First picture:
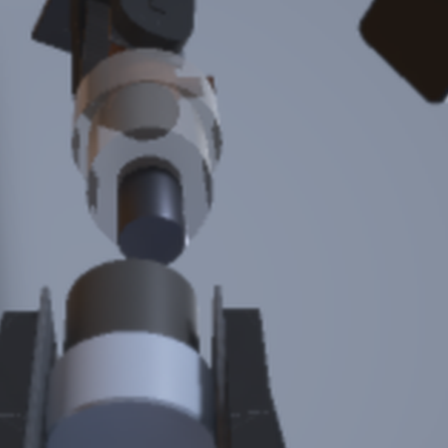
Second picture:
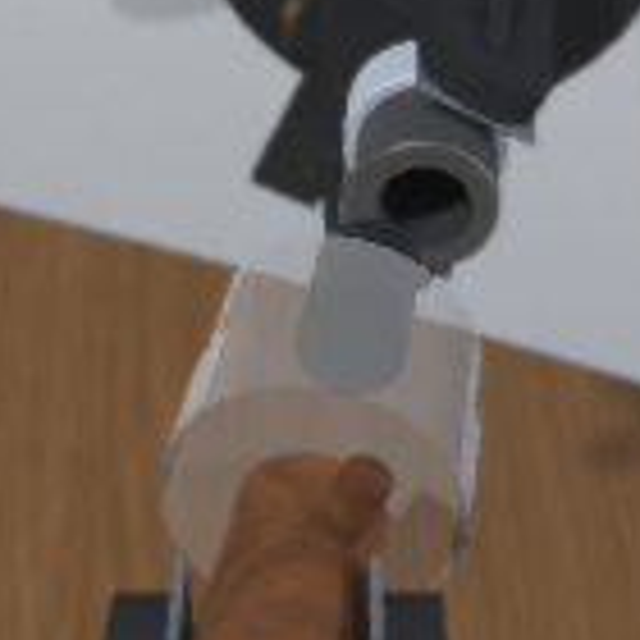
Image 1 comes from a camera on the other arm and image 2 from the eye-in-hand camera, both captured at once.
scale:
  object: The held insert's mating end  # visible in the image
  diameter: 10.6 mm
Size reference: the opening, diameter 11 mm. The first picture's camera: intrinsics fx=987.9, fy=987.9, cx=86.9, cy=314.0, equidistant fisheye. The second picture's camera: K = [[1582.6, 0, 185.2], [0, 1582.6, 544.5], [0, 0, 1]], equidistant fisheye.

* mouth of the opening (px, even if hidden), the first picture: x=131, y=304
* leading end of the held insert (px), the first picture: x=152, y=242
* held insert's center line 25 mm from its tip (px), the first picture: x=147, y=152
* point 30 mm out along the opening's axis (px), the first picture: x=131, y=164
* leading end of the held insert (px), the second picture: x=370, y=260
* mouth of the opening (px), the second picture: x=424, y=208
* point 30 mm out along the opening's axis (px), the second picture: x=418, y=366
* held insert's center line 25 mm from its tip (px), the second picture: x=335, y=409
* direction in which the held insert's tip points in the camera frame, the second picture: [0.21, -0.67, 0.71]
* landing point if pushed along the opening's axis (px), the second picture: x=378, y=163
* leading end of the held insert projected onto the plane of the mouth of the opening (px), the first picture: x=154, y=341
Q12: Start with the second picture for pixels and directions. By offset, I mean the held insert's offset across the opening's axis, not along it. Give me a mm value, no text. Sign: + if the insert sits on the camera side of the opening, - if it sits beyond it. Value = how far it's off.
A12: 5.5
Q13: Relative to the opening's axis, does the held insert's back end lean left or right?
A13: left
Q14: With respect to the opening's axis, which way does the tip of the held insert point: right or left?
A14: right
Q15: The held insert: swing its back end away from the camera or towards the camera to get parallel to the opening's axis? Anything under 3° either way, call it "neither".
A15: neither
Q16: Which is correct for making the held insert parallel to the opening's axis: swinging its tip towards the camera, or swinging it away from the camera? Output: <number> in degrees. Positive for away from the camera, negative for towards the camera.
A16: -1
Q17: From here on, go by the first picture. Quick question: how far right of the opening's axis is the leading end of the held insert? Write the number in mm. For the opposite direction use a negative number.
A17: +3.0
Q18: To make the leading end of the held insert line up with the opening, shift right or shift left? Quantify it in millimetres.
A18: left, 3.0 mm
